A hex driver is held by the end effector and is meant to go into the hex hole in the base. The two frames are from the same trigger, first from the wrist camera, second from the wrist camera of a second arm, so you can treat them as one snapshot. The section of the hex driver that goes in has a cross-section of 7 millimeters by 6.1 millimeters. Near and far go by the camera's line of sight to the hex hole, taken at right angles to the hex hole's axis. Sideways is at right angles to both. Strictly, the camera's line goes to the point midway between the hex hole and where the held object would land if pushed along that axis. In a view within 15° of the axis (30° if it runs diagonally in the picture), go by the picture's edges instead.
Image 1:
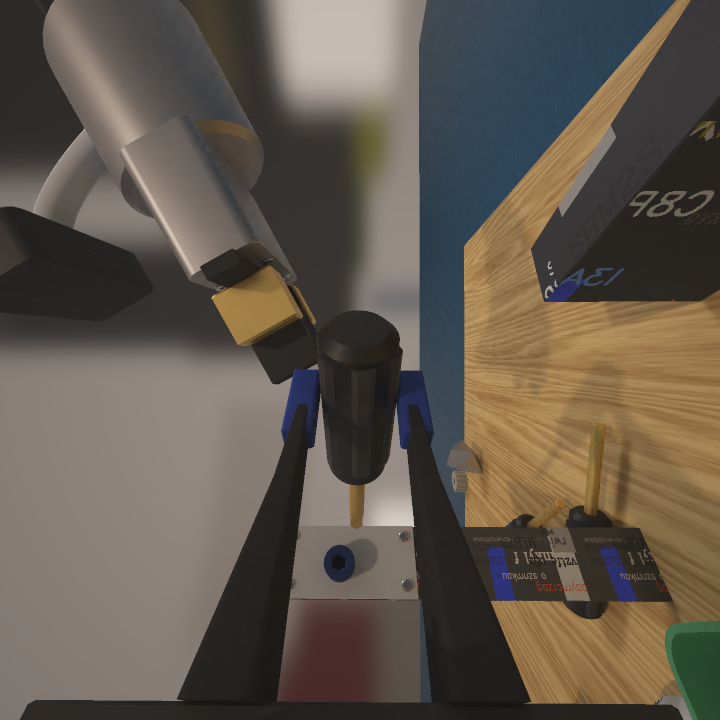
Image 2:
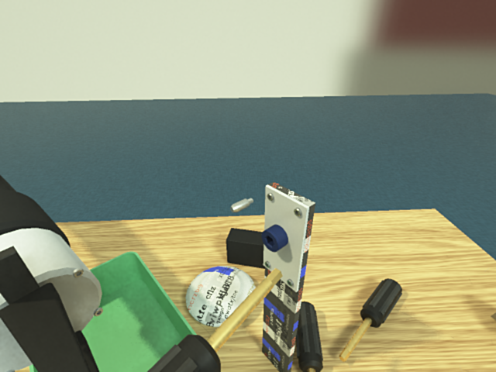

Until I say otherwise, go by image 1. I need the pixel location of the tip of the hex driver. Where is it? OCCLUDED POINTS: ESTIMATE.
(356, 522)

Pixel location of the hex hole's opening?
(339, 561)

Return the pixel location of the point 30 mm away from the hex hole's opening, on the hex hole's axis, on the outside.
(335, 551)

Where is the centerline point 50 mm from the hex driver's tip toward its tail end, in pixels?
(357, 471)

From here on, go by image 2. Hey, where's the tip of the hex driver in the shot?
(278, 272)

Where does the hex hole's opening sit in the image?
(269, 241)

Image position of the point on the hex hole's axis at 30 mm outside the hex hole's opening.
(232, 264)

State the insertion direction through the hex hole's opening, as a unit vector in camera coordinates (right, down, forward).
[0.76, -0.33, 0.56]

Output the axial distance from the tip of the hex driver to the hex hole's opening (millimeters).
8.5 mm

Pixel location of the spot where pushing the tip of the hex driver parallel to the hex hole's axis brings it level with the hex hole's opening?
(287, 265)

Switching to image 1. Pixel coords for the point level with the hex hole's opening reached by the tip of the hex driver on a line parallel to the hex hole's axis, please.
(356, 526)

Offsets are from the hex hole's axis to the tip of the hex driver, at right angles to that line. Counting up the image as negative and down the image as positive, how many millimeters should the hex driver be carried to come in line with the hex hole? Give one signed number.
+16.3 mm

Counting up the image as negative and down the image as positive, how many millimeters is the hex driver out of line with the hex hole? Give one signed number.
-16.3 mm

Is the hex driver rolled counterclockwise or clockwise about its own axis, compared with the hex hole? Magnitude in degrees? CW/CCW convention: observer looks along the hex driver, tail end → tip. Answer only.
0°

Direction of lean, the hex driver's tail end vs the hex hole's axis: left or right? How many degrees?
right, 1°

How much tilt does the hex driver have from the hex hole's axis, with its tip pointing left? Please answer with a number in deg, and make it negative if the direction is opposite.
1

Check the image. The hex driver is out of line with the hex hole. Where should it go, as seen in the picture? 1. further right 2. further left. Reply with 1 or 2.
2

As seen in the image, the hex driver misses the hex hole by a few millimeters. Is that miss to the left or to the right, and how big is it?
To the right, 8.7 mm

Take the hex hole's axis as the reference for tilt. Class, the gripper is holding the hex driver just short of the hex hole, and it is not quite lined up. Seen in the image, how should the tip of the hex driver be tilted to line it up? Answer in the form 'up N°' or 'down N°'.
up 9°

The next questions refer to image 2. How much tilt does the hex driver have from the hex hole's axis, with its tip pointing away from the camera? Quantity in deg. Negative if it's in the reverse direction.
4
